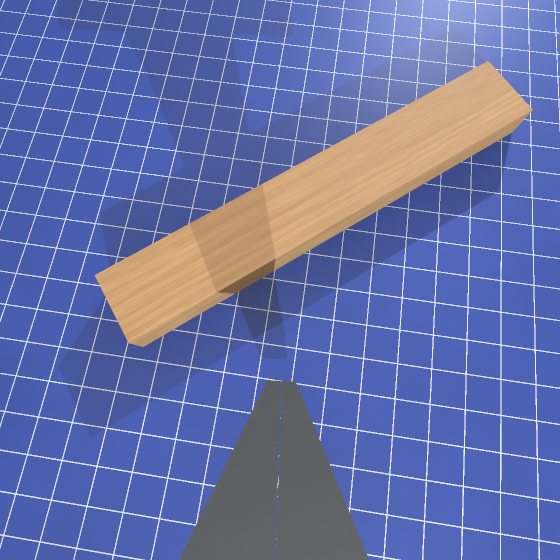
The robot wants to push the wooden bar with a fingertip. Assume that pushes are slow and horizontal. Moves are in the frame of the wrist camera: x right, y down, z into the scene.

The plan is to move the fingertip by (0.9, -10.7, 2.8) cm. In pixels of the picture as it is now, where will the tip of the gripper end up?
(297, 166)

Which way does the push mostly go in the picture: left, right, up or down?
up

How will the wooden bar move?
It slides, and turns clockwise by about 20° (seen from above).
